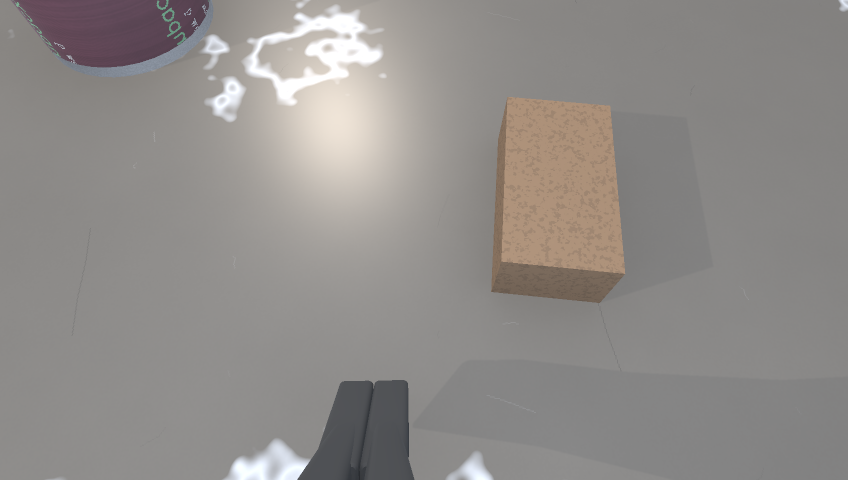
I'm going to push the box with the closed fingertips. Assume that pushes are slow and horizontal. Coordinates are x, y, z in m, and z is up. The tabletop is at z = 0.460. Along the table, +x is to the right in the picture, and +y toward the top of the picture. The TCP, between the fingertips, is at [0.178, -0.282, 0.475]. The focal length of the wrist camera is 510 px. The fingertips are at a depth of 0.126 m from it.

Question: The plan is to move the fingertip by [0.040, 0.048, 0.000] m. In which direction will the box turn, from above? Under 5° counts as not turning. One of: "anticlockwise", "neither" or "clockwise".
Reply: neither

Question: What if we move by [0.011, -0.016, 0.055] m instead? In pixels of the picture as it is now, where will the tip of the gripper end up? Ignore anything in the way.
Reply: [420, 463]
